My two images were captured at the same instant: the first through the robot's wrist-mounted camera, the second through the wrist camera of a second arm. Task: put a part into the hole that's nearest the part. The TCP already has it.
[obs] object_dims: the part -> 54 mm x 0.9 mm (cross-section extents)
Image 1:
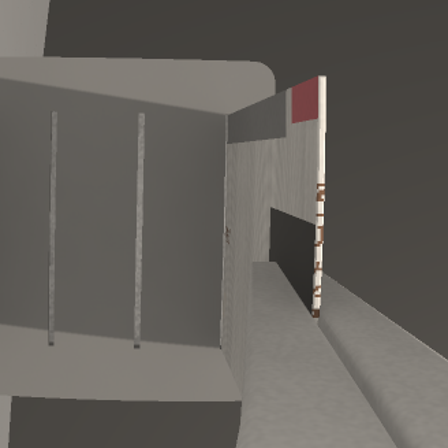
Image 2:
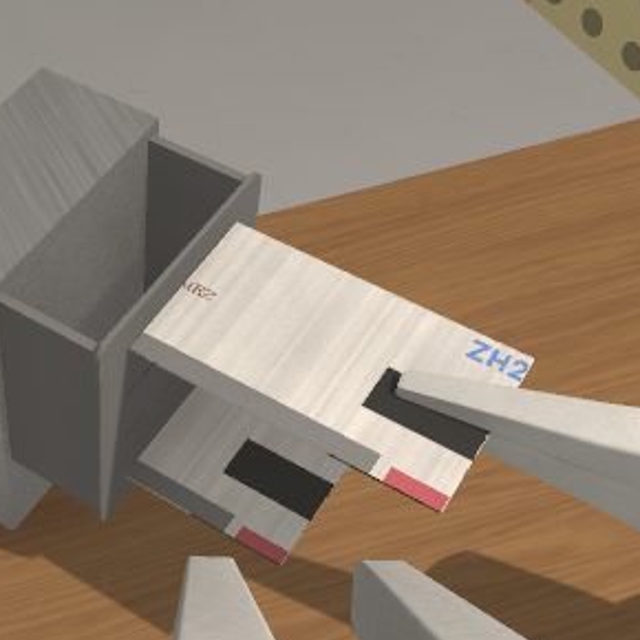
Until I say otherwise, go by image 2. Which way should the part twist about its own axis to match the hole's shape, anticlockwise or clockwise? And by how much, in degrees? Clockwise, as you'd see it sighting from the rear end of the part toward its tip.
0°
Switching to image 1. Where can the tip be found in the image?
(226, 233)
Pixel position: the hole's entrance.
(226, 233)
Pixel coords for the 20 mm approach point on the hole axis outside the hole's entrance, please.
(238, 244)
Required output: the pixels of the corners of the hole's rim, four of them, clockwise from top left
(226, 118), (231, 118), (225, 345), (219, 345)
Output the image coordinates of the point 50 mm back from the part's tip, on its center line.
(263, 266)
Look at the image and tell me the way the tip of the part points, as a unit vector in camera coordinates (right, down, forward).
[0.00, 0.03, 1.00]
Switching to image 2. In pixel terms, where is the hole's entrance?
(183, 283)
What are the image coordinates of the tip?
(184, 283)
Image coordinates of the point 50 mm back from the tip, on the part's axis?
(354, 366)
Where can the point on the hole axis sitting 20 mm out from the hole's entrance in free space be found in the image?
(249, 315)
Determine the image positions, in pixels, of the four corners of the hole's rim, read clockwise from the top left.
(234, 222), (234, 225), (129, 348), (129, 344)
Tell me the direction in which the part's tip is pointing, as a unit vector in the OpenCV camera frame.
[-0.81, -0.43, 0.40]
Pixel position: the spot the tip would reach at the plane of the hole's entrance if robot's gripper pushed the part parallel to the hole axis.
(183, 283)
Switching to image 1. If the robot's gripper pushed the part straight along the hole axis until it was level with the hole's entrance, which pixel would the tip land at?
(226, 233)
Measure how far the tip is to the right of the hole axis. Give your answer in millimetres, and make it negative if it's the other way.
0.0
